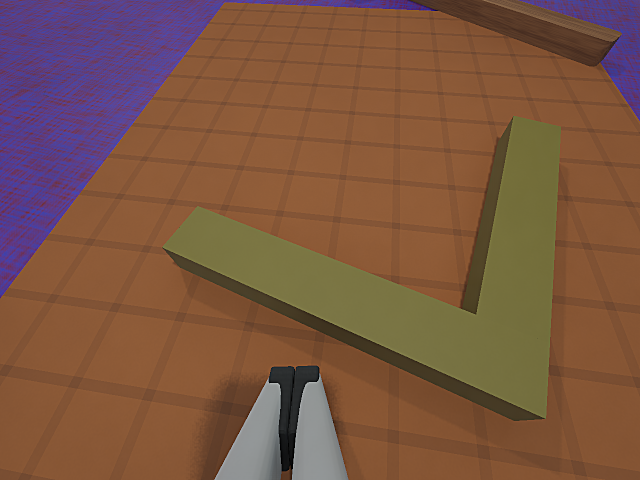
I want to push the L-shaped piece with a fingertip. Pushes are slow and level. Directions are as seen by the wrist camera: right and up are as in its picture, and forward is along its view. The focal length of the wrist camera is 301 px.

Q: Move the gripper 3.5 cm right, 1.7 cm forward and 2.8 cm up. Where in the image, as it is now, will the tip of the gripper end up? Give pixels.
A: [386, 293]

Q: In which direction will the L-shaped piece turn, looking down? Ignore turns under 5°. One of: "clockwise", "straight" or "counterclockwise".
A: straight

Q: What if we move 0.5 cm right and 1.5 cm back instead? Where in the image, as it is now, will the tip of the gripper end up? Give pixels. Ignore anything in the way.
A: [309, 405]
